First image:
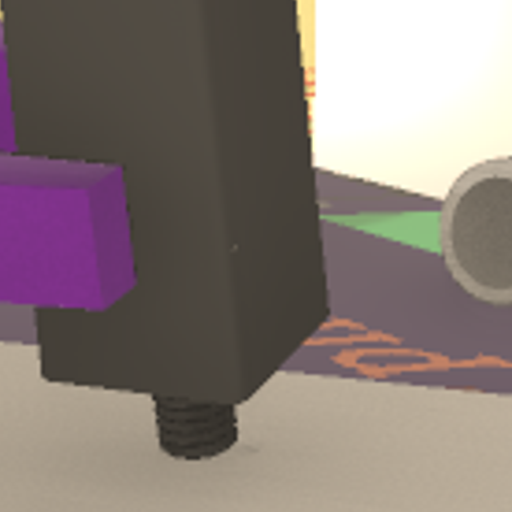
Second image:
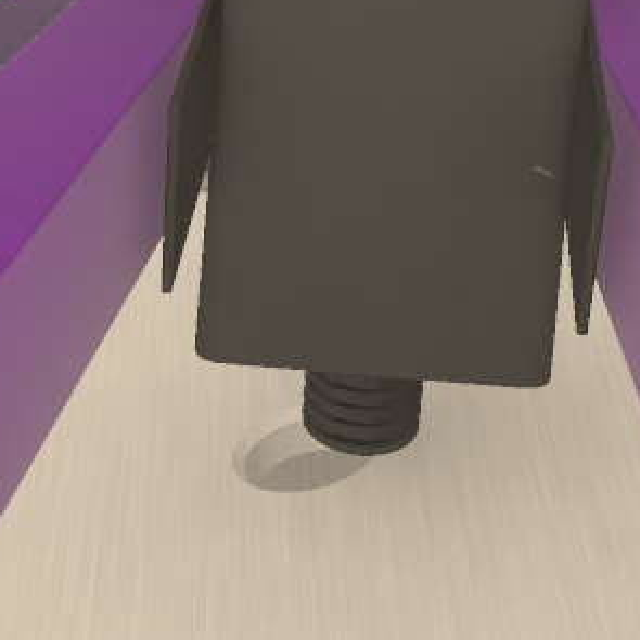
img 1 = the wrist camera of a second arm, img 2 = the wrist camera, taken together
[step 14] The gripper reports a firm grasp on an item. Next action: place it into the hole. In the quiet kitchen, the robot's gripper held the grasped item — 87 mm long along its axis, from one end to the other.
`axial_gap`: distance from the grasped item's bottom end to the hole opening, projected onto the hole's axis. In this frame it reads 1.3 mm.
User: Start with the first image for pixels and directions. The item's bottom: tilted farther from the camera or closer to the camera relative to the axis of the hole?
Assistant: farther

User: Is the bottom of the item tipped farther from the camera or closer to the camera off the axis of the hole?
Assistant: farther

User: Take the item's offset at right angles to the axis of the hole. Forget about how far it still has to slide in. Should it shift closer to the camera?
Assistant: No

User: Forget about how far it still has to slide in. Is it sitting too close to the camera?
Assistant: Yes

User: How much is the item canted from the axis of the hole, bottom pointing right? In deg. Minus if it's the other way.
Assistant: 6

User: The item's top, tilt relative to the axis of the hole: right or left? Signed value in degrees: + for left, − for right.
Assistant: 6
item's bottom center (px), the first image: (198, 441)
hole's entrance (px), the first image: (215, 444)
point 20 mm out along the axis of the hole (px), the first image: (218, 283)
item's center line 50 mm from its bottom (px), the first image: (154, 35)
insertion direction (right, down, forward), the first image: [-0.02, 0.94, 0.34]
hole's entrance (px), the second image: (306, 446)
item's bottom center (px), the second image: (360, 424)
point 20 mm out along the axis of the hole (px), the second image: (257, 237)
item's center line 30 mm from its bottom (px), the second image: (389, 95)
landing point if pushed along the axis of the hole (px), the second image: (362, 437)
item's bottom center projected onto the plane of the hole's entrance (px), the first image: (198, 452)
